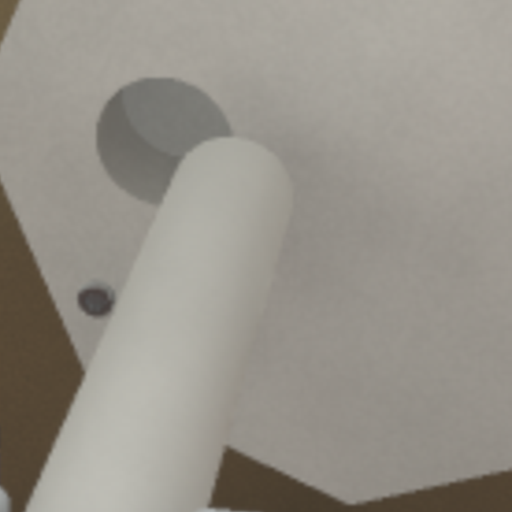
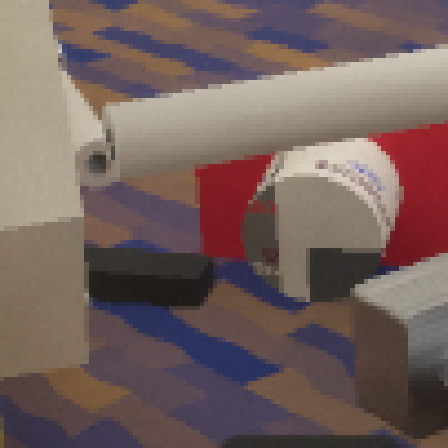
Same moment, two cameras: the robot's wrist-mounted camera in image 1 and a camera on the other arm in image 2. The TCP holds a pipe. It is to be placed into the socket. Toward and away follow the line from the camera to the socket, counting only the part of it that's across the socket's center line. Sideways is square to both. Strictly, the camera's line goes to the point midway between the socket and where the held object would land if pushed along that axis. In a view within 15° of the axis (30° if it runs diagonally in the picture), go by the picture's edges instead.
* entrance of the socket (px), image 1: [164, 143]
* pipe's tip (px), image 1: [232, 194]
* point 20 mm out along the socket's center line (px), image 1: [126, 221]
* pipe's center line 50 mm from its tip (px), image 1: [139, 452]
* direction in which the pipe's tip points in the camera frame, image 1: [0.10, -0.46, 0.88]
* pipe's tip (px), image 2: [110, 143]
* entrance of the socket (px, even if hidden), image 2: [59, 170]
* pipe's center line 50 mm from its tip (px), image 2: [407, 91]
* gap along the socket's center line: 10.0 mm
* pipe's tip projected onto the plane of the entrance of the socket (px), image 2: [50, 153]
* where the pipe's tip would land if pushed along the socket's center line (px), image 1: [246, 156]
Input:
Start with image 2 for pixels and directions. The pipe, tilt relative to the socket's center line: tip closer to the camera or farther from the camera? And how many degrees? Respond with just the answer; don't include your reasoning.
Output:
0°
